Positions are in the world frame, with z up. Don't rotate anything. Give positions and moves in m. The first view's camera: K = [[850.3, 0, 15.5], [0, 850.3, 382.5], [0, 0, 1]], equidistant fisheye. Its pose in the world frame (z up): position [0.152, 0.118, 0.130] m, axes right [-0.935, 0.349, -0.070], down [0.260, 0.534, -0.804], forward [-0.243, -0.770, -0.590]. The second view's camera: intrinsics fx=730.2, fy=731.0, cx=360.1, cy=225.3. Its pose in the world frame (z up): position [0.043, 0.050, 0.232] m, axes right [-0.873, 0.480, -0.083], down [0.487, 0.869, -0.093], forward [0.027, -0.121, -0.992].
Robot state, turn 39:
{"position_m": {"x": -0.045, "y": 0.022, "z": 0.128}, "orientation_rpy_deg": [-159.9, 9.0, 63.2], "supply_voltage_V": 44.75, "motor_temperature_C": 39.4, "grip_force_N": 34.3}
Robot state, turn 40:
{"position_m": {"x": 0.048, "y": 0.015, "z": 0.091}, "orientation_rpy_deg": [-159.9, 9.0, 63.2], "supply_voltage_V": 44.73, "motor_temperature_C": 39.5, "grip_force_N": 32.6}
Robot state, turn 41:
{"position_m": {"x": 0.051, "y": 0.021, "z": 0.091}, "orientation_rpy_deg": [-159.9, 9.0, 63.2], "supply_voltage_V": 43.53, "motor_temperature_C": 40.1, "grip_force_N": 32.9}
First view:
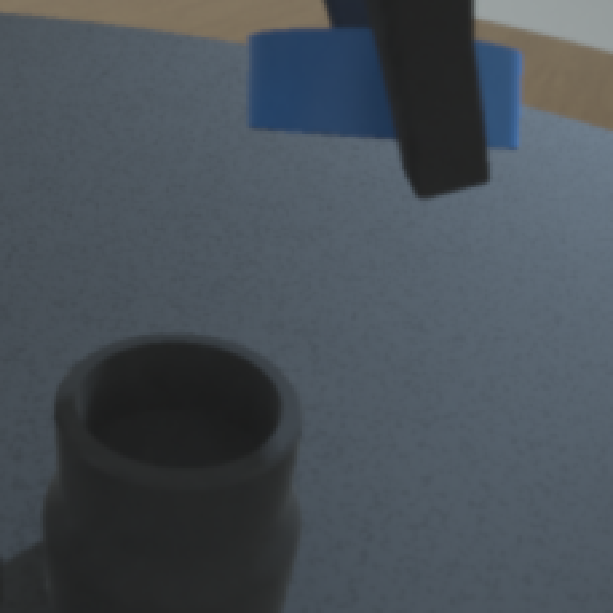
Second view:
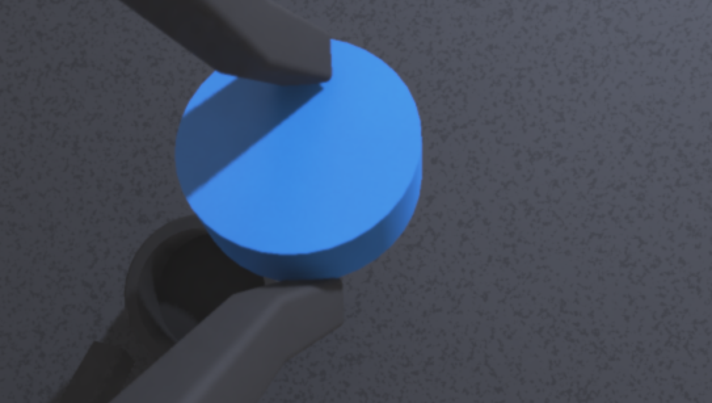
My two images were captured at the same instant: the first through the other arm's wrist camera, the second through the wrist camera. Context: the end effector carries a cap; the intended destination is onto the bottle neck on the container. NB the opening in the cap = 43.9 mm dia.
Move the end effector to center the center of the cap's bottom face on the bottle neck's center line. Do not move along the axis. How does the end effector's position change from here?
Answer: {"x": 0.042, "y": 0.005, "z": 0.000}
